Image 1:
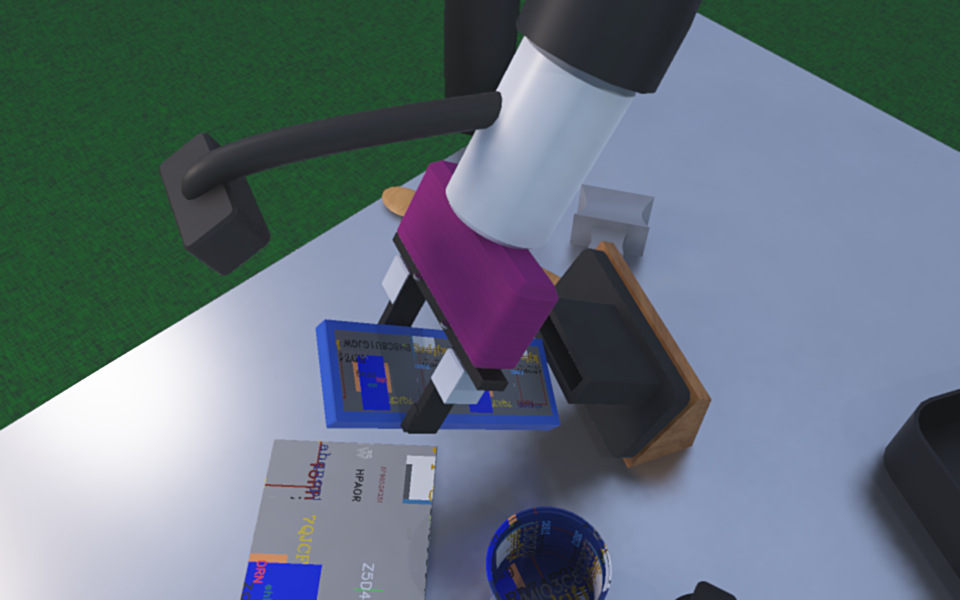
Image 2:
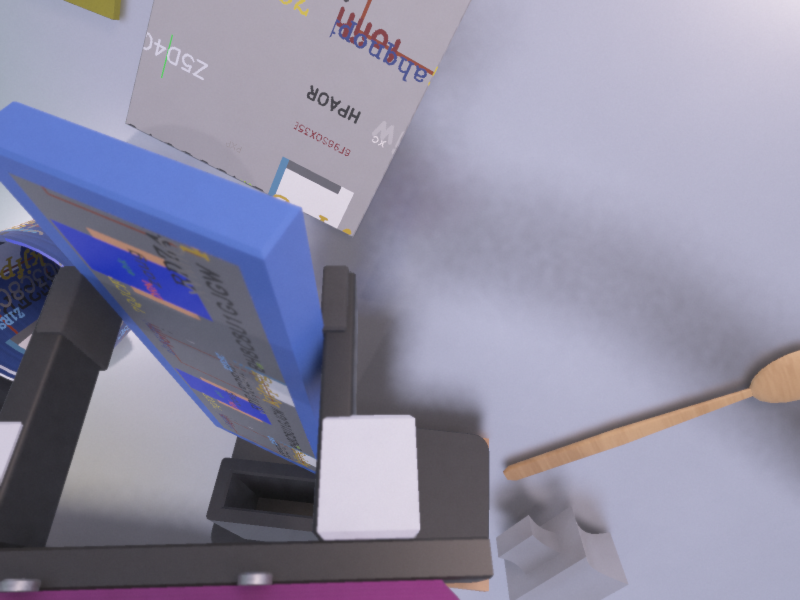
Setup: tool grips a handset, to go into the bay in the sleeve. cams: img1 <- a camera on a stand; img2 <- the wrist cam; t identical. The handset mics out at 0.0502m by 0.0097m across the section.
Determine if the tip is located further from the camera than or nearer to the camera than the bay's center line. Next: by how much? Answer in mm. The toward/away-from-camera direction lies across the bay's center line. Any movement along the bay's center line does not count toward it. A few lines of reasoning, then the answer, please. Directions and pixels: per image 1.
Image 1: tip at x=546, y=384, bay at x=556, y=348
Image 2: tip at x=281, y=442, bay at x=300, y=497
Let g be the gap along the axis, d the offset away from image 1's camera, and s the offset downward in image 1
s ≈ 20.0 mm
In image 1 it looks 4.2 mm out along the axis: 0.75 g + 0.66 d - 0.02 s = 4.2
In image 2 it looks 5.4 mm across the axis (right is positive): 1.0 d - 0.06 s = 5.4
Solving: g = 0.3 mm, d = 6.6 mm
Final answer: further, 6.6 mm
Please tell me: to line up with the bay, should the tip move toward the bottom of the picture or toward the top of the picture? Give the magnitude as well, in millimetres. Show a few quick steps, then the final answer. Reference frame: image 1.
Tip at x=546, y=384, bay at x=556, y=348
Gap along the axis ≈ 0.3 mm
Pushed straight in, it lands at x=546, y=384
Its miss has a component of 36.2 px toward the bottom of the picture
Scale that way ≈ 1.81 px/mm
Offset = 36.2 / 1.81 = 20.0 mm
Final answer: up, 20.0 mm
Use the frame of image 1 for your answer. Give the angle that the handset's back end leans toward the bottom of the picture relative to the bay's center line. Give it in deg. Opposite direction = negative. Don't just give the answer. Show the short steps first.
Tip at x=546, y=384
50 mm back along its center line: x=474, y=380
If it were straight, that would be at x=474, y=380
The difference has a component of 0.5 px toward the top of the picture
At about 1.92 px/mm, that's 0.5 / 1.92 = 0.3 mm
Its back end leans asin(0.3 / 50) = 0° that way
Final answer: 0
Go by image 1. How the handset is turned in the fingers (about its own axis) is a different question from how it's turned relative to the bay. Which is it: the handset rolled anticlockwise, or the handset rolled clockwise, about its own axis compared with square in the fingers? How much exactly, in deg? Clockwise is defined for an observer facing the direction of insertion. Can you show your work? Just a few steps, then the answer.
Across its tip, its midline runs from x=537, y=343 to x=555, y=426
Square in the fingers, that would run from x=527, y=354 to x=567, y=416
So it's rolled about 25° clockwise
Final answer: clockwise, 25°
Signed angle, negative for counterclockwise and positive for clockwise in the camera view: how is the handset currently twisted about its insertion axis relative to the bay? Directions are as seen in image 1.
18°
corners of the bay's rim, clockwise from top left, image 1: x=543, y=307, x=581, y=379, x=570, y=392, x=533, y=320
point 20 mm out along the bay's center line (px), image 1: x=528, y=346
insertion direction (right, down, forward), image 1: [0.80, 0.09, 0.59]
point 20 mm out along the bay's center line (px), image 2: x=291, y=485
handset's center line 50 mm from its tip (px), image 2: x=253, y=393
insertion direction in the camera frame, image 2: [-0.03, 0.53, 0.85]
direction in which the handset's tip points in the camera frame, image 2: [-0.04, 0.52, 0.85]
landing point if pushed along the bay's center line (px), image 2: x=281, y=442
